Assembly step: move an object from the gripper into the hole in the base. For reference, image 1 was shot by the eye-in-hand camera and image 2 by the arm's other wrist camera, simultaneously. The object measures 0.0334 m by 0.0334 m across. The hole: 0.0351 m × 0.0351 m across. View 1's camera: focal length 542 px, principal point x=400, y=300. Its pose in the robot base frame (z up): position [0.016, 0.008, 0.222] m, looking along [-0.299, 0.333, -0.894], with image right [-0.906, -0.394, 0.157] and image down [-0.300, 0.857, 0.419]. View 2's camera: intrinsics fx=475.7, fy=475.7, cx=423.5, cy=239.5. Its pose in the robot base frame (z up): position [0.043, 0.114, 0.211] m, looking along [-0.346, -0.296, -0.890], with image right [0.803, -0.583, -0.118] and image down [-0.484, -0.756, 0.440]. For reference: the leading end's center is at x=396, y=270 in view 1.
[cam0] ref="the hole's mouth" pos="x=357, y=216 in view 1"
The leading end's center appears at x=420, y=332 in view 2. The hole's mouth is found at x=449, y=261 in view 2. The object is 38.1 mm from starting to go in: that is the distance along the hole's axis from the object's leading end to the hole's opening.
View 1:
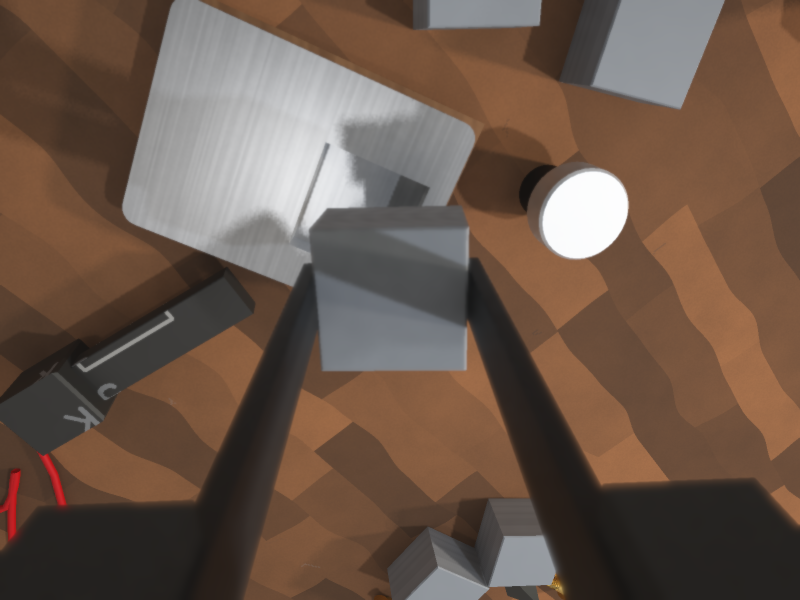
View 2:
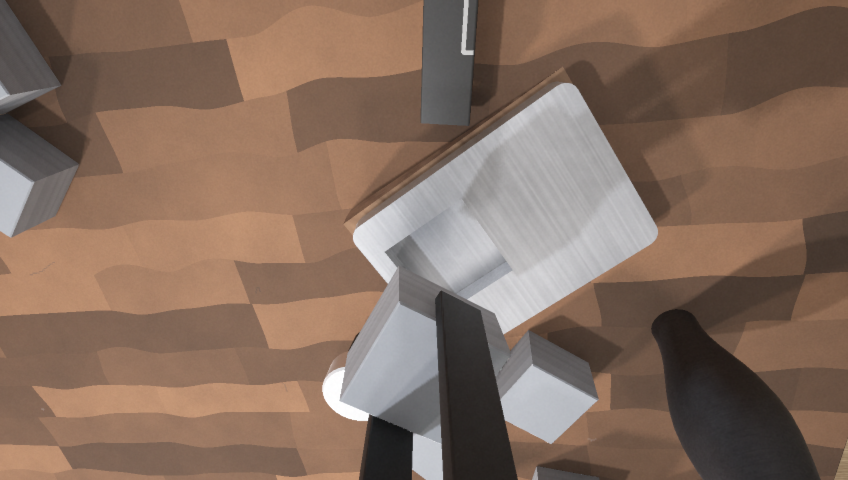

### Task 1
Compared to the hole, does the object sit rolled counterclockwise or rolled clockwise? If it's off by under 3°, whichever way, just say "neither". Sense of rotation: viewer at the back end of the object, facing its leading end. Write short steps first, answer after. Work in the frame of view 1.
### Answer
Across its leading end, its midline runs from x=334, y=271 to x=458, y=269
Matched to the hole, that would run from x=338, y=246 to x=452, y=294
So it's rolled about 25° counterclockwise
So: Counterclockwise
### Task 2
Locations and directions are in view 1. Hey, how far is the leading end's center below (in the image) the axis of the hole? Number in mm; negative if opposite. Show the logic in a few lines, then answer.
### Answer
Leading end at x=396, y=270, hole at x=357, y=216
Gap along the axis ≈ 38.1 mm
Pushed straight in, it lands at x=397, y=234
Its miss has a component of 17.7 px down in the image
Scale that way ≈ 3.04 px/mm
Offset = 17.7 / 3.04 = 5.8 mm
So: +5.8
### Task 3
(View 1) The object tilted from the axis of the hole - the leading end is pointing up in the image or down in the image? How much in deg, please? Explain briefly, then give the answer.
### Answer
Leading end at x=396, y=270
20 mm back along its center line: x=391, y=296
If it were straight, that would be at x=395, y=298
The difference has a component of 1.0 px up in the image
At about 4.14 px/mm, that's 1.0 / 4.14 = 0.2 mm
Its back end leans asin(0.2 / 20) = 1° that way, so its leading end points down in the image
So: Down, 1°
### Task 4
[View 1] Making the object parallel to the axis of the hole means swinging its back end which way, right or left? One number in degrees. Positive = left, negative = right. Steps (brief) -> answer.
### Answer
Leading end at x=396, y=270
20 mm back along its center line: x=391, y=296
If it were straight, that would be at x=395, y=298
The difference has a component of 3.3 px left
At about 4.43 px/mm, that's 3.3 / 4.43 = 0.7 mm
Its back end leans asin(0.7 / 20) = 2° that way, so its leading end points right
So: -2
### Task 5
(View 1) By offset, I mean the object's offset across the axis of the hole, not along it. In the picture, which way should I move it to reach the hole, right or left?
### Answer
left
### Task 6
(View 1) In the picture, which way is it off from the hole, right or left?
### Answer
right
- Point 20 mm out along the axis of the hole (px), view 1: x=352, y=231
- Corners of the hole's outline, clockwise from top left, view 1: x=325, y=142, x=430, y=187, x=387, y=284, x=288, y=244
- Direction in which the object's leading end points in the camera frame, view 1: [0.04, -0.35, 0.94]
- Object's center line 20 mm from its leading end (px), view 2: x=424, y=370
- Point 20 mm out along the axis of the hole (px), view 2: x=453, y=284
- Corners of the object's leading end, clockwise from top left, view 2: x=399, y=267, x=492, y=313, x=439, y=391, x=350, y=351
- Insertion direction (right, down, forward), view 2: [-0.02, -0.35, 0.94]
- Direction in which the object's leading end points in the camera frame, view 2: [-0.05, -0.32, 0.94]
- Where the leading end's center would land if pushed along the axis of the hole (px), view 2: x=419, y=280
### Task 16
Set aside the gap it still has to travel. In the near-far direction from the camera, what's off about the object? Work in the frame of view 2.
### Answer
It's too far from the camera.
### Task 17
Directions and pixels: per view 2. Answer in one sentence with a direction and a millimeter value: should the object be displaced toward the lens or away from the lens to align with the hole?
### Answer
It should be displaced 6.6 mm toward the lens.
